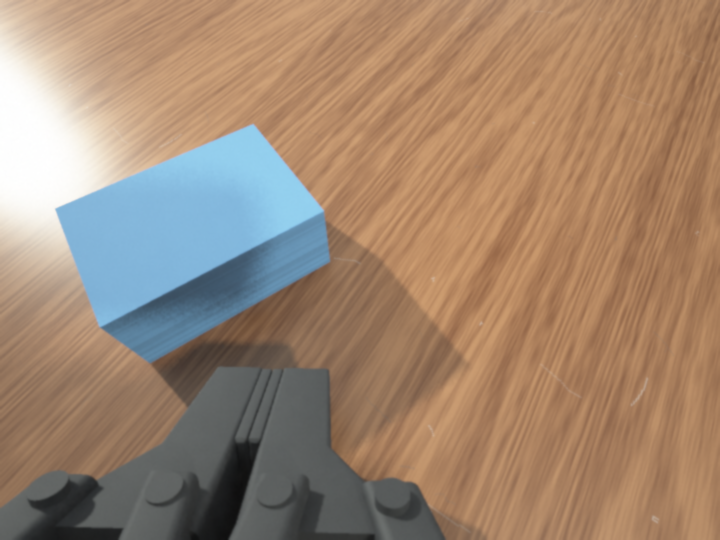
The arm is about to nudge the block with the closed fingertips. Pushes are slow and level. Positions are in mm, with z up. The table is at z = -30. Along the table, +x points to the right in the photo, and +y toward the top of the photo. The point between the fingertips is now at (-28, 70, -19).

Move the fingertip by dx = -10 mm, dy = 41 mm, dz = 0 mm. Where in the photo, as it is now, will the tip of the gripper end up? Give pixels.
(253, 251)

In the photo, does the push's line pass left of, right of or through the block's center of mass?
Right of it

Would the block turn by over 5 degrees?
Yes.

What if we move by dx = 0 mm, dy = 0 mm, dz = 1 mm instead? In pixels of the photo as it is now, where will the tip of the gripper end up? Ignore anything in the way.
(275, 410)
